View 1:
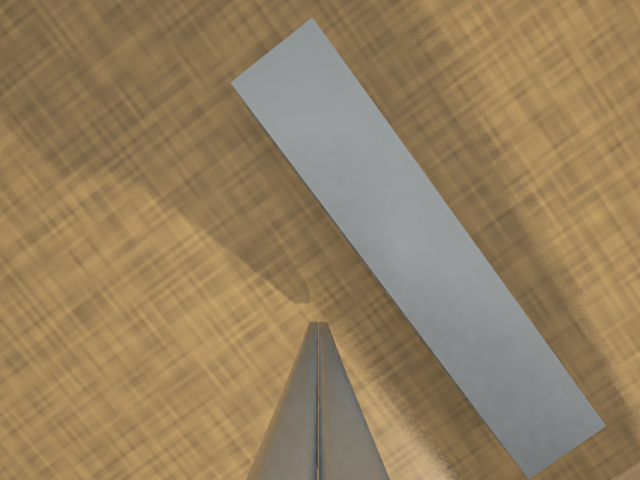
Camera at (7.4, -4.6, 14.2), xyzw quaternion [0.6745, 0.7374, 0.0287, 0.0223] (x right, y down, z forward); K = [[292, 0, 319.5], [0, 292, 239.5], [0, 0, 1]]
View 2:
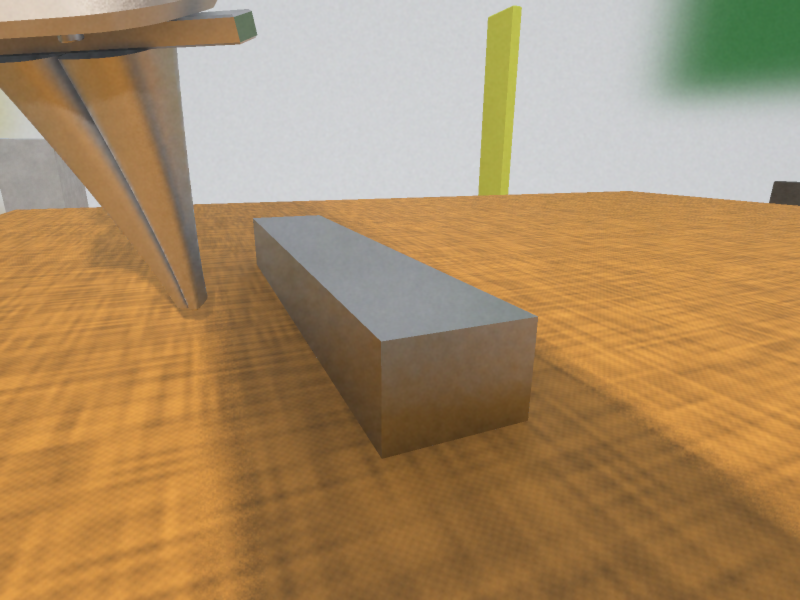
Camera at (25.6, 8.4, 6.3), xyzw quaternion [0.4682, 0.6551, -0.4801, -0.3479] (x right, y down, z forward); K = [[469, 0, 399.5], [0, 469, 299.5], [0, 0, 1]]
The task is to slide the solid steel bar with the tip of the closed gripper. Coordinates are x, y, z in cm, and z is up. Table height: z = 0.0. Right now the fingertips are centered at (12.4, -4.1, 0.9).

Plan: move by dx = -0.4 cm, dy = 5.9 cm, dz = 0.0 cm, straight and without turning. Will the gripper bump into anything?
Yes

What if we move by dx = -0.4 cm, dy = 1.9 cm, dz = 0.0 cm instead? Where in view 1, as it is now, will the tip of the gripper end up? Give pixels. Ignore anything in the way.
(358, 322)
